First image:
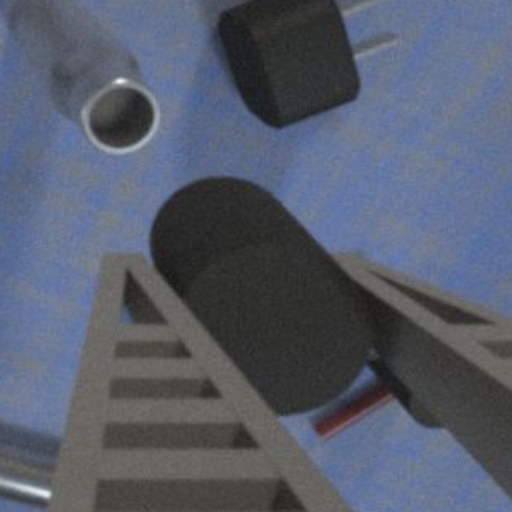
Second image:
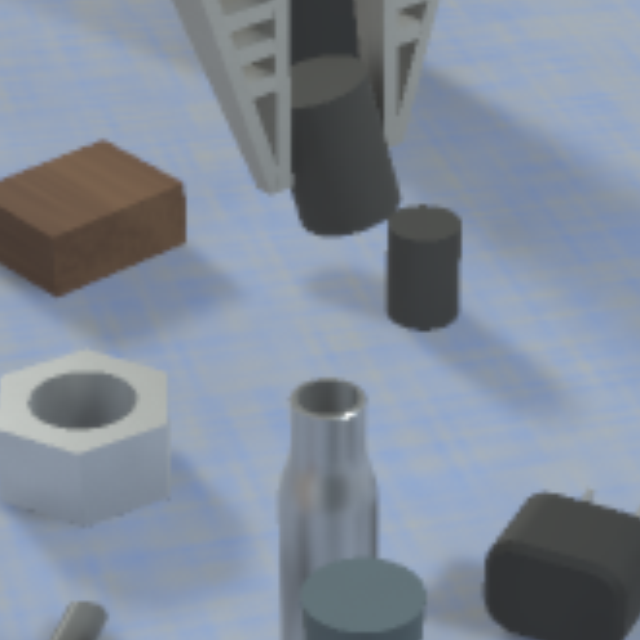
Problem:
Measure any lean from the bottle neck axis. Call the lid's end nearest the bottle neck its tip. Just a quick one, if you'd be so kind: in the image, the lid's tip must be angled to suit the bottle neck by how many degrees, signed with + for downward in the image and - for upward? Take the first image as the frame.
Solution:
-9°
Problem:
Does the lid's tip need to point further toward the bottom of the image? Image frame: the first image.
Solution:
No
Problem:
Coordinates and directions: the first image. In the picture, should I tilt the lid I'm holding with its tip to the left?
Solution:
Yes
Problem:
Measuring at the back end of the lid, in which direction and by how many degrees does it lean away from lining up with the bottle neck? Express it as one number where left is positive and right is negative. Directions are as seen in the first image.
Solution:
+11°
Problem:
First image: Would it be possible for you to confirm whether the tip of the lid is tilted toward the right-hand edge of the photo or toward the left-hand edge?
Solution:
It is tilted toward the right-hand edge.
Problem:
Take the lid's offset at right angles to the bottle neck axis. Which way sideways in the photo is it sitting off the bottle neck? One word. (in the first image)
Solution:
right
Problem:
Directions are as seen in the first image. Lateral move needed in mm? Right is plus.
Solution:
-2.9 mm
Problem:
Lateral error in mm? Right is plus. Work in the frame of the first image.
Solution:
2.9 mm
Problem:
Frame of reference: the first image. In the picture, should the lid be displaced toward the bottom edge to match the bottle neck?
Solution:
No
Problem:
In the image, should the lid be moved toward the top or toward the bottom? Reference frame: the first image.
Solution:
Top
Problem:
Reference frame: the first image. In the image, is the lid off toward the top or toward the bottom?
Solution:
Bottom
